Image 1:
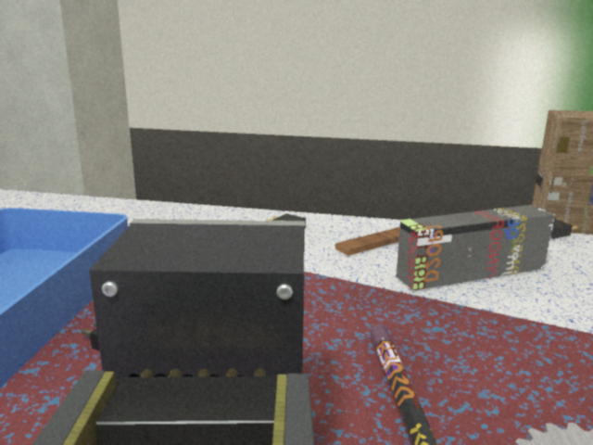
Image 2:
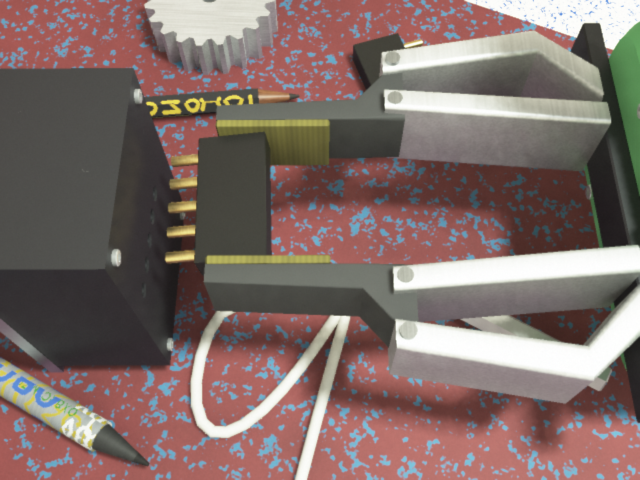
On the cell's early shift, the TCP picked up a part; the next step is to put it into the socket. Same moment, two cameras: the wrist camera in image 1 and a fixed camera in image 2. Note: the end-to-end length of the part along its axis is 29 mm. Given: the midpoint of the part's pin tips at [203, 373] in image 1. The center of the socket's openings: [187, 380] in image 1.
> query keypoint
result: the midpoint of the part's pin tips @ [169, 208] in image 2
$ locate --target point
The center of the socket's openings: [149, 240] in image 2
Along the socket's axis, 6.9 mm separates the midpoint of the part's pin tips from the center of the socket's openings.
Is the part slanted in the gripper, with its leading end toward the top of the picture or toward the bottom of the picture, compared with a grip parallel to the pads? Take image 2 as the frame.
down
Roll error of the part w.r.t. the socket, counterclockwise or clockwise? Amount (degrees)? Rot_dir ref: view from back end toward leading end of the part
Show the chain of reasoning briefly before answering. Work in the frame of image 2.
Across its leading end, its midline runs from [166, 262] to [172, 157]
Matched to the socket, that would run from [166, 262] to [172, 157]
So it's rolled about 0°
=> 0 deg
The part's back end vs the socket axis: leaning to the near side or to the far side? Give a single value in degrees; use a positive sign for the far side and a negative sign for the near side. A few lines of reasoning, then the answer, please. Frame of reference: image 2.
If it were straight, the part would be seen about 78° from end-on
It's seen about 74° from end-on
Its back end leans 78 - 74 = 4° to the near side, so its leading end points to the far side
=> -4
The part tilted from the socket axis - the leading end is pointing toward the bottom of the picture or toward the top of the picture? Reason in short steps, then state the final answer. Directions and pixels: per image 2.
Leading end at [169, 208]
20 mm back along its center line: [237, 202]
If it were straight, that would be at [238, 207]
The difference has a component of 5.8 px toward the top of the picture
At about 3.44 px/mm, that's 5.8 / 3.44 = 1.7 mm
Its back end leans asin(1.7 / 20) = 5° that way, so its leading end points toward the bottom of the picture
=> down
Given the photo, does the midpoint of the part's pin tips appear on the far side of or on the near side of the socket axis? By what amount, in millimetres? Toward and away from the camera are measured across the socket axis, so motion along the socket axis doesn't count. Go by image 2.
3.7 mm to the near side
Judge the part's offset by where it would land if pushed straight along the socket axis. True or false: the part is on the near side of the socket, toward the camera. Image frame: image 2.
True
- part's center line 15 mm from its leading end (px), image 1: [195, 404]
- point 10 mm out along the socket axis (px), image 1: [180, 402]
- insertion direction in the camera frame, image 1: [0.01, -0.33, 0.94]
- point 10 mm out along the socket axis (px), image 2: [183, 239]
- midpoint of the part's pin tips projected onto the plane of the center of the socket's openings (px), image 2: [146, 208]
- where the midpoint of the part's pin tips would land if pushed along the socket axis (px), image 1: [208, 359]
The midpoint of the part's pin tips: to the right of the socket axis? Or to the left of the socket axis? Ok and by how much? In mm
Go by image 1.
4.0 mm right
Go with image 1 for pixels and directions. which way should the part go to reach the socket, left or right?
left
